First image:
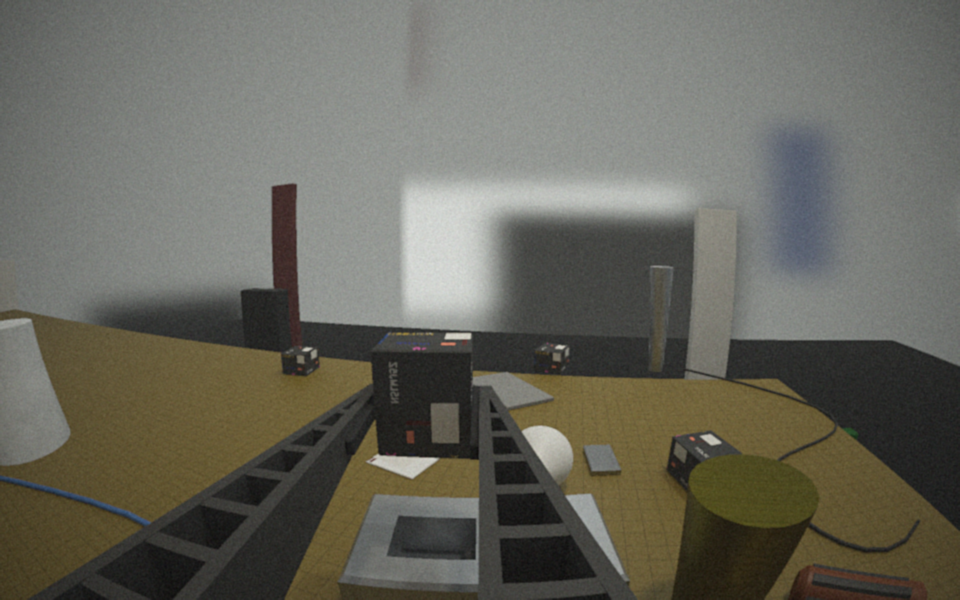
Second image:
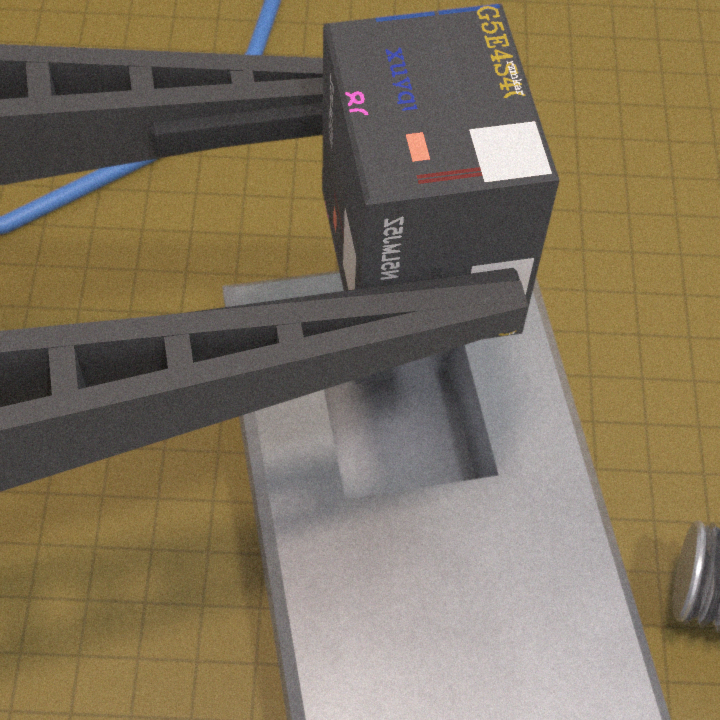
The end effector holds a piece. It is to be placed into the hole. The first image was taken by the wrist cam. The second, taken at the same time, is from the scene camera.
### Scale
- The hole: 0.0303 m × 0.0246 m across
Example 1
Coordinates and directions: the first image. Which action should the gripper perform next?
It's lined up and straight, so slide it straight in.
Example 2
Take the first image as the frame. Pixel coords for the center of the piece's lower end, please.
[428, 442]
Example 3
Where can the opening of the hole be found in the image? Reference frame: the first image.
[434, 537]
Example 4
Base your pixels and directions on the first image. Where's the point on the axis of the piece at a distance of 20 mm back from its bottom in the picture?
[426, 383]
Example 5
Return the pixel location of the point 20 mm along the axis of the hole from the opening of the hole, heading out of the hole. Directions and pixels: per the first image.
[431, 492]
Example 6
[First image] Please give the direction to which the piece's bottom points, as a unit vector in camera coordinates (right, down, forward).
[0.00, 0.99, 0.14]
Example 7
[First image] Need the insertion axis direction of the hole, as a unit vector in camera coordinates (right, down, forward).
[0.00, 0.99, 0.14]
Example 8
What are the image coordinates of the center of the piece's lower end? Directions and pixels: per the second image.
[418, 262]
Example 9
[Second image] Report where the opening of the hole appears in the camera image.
[403, 404]
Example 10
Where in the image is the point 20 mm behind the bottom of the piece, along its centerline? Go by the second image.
[429, 169]
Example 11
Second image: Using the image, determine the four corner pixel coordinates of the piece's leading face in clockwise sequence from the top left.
[326, 196], [471, 177], [516, 332], [361, 355]
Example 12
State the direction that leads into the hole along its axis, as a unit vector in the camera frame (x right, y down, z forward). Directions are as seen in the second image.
[-0.03, 0.52, 0.86]
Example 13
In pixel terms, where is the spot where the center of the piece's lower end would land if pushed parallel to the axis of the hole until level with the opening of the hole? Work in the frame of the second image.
[402, 405]
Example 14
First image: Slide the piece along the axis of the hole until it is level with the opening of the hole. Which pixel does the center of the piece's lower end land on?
[434, 537]
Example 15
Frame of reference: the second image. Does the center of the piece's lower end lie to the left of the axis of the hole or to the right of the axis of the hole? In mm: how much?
0 mm
